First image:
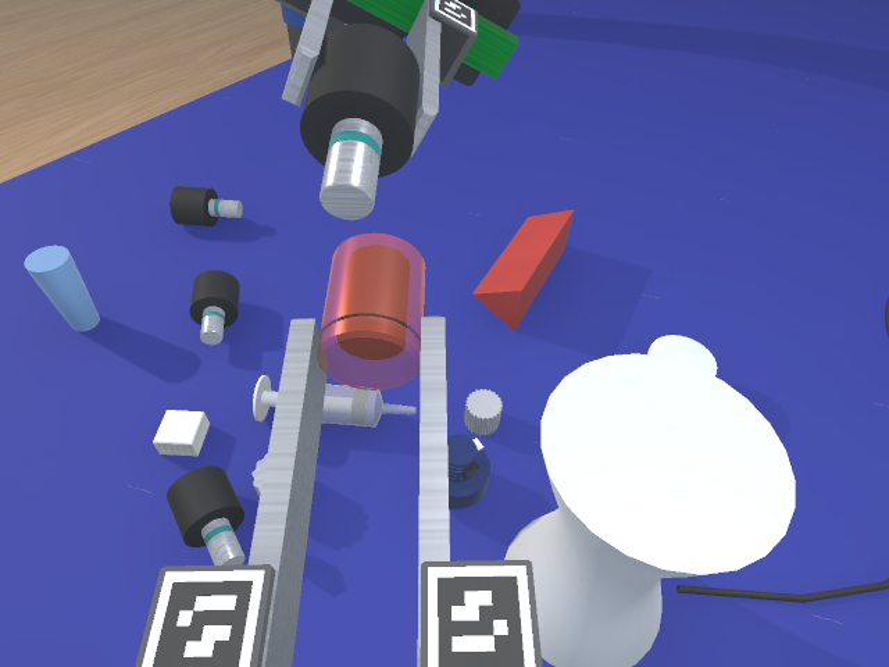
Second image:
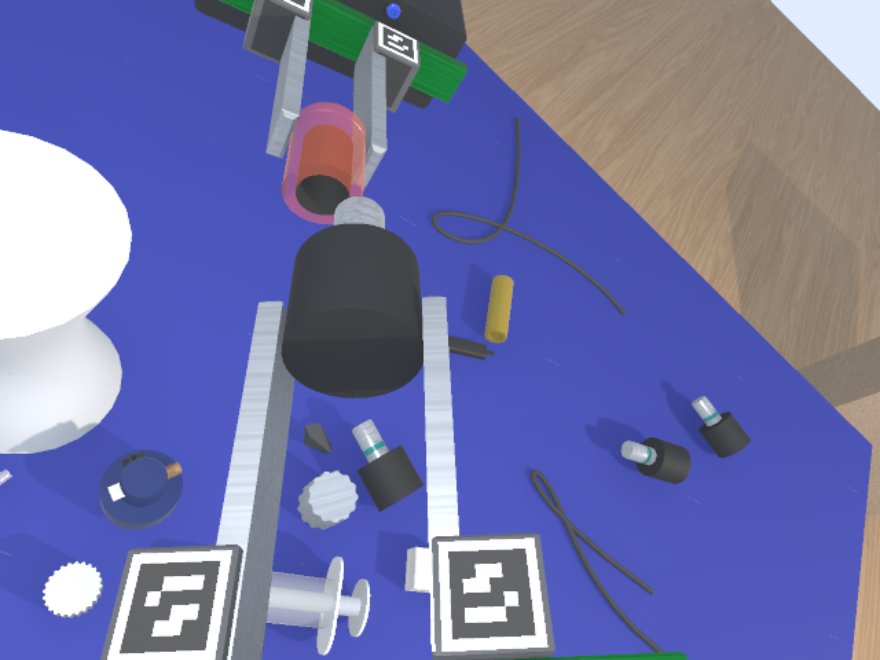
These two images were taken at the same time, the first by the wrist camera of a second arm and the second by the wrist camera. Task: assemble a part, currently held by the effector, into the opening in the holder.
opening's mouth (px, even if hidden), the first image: [379, 266]
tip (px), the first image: [346, 203]
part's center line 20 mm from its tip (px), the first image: [356, 142]
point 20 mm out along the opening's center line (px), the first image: [385, 209]
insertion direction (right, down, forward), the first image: [-0.01, 0.81, -0.59]
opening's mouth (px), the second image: [322, 195]
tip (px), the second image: [359, 216]
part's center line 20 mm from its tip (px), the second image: [357, 268]
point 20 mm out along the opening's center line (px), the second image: [316, 249]
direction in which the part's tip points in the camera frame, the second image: [-0.07, -0.74, 0.67]
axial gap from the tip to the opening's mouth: 12.4 mm
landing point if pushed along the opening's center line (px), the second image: [361, 183]
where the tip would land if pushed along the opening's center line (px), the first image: [340, 240]
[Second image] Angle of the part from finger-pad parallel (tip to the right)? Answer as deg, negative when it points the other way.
-2
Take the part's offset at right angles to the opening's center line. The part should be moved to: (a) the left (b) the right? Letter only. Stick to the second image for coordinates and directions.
a
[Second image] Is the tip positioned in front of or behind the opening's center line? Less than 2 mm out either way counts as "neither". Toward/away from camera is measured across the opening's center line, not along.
in front
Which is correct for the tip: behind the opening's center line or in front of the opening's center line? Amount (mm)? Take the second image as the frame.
6.0 mm in front
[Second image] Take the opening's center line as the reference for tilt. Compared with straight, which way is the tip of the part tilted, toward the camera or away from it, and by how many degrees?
Away from the camera, 7°
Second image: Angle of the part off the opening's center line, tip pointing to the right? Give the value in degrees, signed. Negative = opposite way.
0
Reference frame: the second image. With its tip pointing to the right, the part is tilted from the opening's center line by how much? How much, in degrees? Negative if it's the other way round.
0
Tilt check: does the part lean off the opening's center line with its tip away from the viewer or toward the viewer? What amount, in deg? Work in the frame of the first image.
7 degrees away
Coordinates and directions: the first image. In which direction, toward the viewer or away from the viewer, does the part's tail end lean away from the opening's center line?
toward
